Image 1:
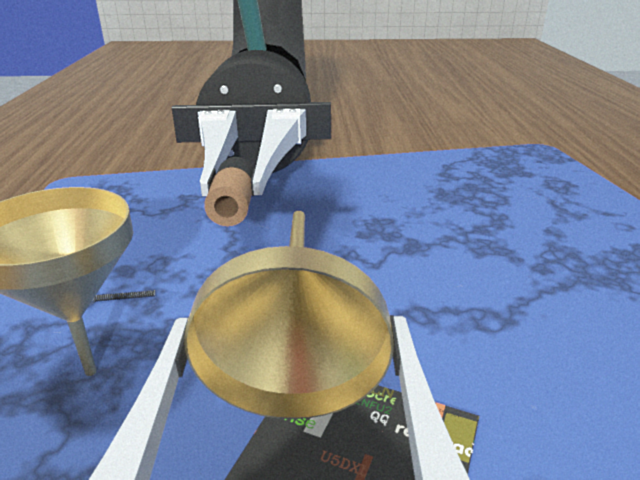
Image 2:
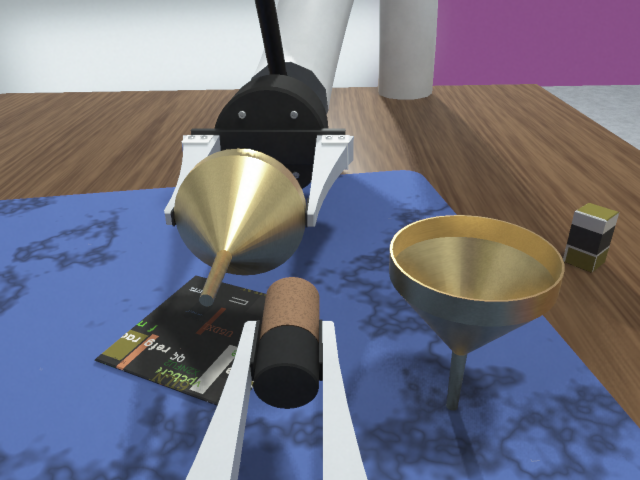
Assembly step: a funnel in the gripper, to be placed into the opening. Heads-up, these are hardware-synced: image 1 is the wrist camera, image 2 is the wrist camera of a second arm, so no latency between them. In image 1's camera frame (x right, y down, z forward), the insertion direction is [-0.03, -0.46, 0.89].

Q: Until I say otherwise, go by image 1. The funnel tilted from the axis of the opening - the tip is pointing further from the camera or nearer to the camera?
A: nearer
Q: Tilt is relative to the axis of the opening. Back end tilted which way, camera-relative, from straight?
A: Away from the camera.
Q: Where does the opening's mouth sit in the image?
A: (226, 206)
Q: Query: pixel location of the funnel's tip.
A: (298, 216)
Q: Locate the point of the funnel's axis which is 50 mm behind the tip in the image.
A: (293, 289)
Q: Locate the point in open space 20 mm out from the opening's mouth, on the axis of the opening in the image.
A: (219, 227)
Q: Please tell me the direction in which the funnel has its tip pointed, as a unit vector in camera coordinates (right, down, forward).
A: [0.00, -0.55, 0.84]
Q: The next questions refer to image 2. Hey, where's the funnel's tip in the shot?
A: (206, 300)
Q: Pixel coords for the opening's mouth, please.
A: (292, 298)
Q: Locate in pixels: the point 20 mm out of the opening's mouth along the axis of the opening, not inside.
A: (295, 265)
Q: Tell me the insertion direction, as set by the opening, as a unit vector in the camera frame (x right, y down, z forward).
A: [0.00, 0.54, -0.84]
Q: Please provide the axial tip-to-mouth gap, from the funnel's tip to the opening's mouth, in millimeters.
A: 4 mm
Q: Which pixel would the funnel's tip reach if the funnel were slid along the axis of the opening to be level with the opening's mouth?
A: (204, 306)
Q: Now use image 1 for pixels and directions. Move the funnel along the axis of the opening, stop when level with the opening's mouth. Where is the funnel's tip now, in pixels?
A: (298, 212)
